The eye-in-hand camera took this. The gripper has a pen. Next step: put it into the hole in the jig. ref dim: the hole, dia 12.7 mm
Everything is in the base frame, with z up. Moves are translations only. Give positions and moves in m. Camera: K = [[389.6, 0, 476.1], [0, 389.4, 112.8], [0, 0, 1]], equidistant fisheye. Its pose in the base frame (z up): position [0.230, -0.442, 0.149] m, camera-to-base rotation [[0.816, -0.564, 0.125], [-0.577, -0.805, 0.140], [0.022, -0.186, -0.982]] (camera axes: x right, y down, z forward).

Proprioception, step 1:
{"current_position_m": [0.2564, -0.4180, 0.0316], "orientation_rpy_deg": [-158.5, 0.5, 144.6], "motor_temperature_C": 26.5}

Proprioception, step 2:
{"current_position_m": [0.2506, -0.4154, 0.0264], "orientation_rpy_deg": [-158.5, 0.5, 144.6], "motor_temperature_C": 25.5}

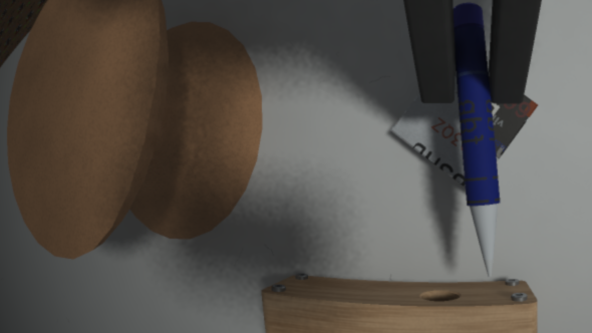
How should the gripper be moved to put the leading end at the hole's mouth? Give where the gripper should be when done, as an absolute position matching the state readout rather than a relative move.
[0.2327, -0.4132, 0.0187]
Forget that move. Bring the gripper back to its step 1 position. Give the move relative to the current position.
[0.0058, -0.0026, 0.0052]
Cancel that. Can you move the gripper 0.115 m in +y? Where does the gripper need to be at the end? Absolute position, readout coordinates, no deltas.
[0.2506, -0.3004, 0.0264]
